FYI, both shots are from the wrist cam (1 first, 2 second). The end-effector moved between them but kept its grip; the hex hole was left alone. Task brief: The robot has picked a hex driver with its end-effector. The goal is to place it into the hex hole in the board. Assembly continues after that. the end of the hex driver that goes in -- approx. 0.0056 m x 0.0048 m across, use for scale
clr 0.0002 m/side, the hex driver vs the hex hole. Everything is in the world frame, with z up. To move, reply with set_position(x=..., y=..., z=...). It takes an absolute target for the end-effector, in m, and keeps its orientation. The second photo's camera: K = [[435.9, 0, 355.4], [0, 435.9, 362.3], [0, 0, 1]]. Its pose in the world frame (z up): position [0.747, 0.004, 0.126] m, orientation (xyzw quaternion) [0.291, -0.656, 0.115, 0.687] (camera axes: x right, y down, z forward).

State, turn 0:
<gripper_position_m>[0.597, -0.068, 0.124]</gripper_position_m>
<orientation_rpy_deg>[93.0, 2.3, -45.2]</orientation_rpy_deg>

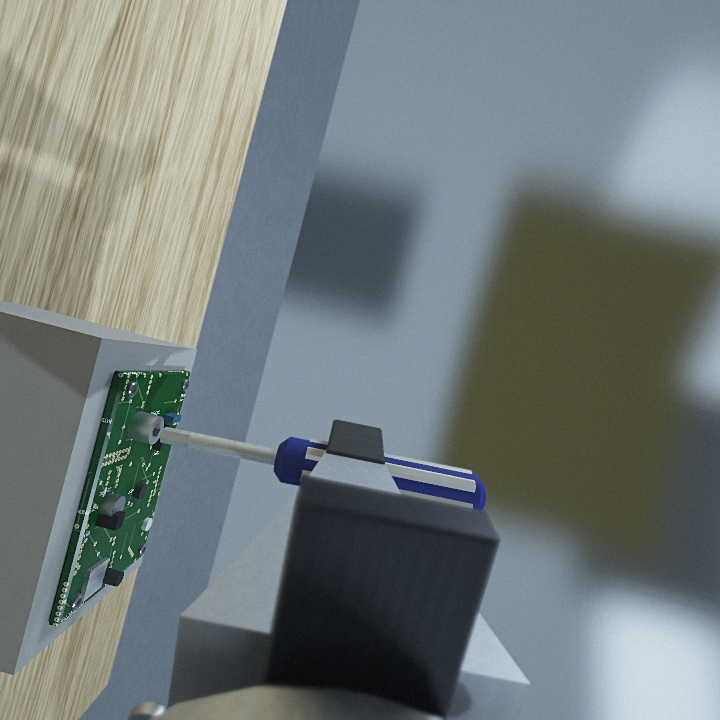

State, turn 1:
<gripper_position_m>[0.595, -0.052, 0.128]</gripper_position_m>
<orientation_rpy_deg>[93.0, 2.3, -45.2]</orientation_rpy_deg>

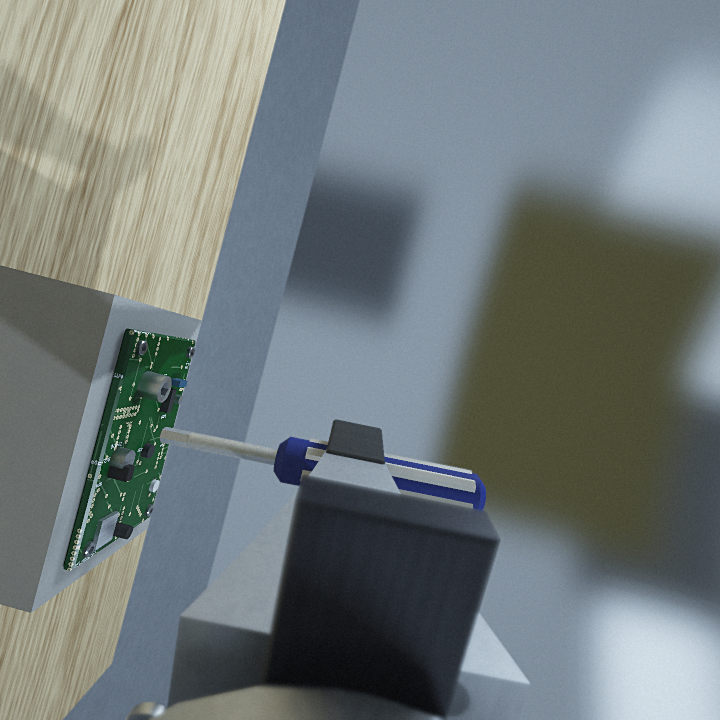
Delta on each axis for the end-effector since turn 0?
[-0.002, 0.016, 0.004]
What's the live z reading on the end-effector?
0.128
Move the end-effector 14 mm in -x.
set_position(x=0.581, y=-0.052, z=0.128)
